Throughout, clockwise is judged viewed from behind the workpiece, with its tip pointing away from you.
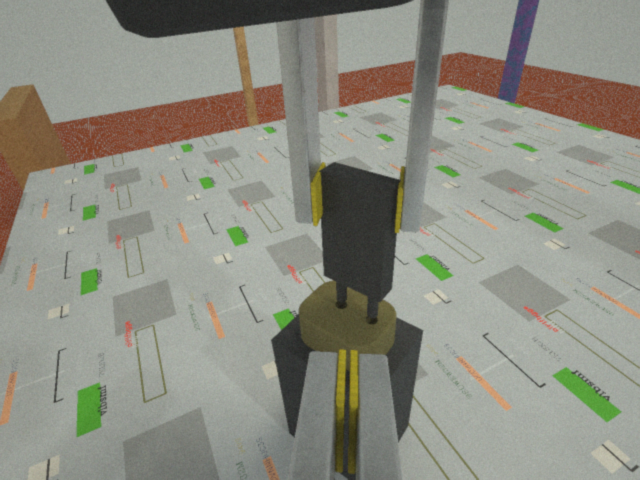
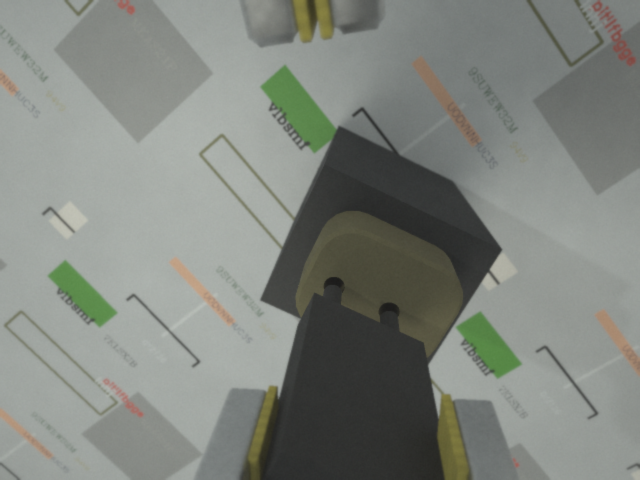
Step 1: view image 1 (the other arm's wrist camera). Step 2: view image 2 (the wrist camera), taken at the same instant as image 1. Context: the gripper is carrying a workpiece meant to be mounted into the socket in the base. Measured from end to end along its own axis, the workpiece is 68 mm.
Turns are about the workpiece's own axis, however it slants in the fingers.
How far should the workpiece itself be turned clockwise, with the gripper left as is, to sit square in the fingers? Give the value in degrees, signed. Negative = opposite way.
-25
